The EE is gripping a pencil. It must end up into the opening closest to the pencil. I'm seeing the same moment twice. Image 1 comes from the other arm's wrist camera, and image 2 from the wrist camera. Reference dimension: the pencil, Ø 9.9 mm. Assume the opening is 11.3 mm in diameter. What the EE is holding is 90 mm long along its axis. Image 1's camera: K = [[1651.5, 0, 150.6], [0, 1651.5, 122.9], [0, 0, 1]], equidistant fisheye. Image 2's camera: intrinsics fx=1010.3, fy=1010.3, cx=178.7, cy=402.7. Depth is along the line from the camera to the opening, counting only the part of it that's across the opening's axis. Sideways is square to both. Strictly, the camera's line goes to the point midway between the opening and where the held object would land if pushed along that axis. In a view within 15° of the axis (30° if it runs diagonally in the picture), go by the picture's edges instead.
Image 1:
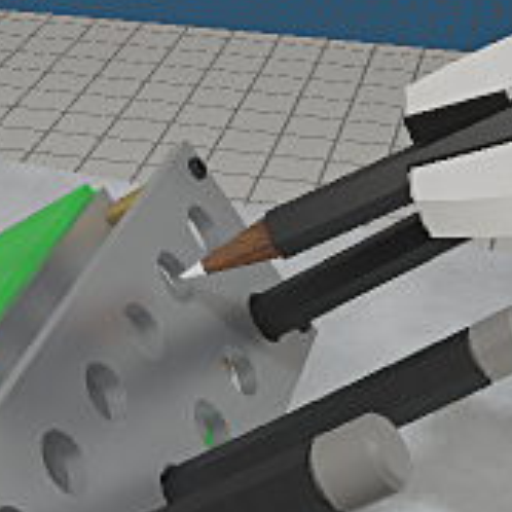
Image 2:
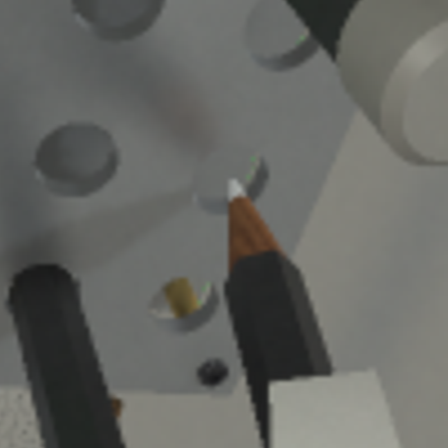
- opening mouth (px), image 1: (176, 277)
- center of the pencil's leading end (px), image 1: (182, 277)
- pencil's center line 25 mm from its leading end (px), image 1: (298, 225)
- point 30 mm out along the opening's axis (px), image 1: (305, 208)
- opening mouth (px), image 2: (230, 181)
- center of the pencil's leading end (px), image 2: (232, 182)
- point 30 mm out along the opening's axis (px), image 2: (303, 315)
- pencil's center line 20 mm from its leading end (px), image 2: (261, 278)
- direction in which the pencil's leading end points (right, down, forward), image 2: [-0.14, -0.75, 0.65]
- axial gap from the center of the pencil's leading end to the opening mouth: 1.5 mm
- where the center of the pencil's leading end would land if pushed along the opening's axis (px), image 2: (229, 176)
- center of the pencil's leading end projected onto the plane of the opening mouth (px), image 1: (175, 280)
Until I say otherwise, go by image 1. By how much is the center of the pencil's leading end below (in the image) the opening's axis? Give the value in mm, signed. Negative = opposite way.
0.5
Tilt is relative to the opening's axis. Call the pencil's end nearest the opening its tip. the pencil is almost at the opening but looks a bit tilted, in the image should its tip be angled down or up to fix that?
its tip should be angled down.
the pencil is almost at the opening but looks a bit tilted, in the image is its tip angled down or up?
its tip is angled up.
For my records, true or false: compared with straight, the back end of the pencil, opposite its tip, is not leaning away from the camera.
False
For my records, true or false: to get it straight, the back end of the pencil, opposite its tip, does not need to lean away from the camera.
True
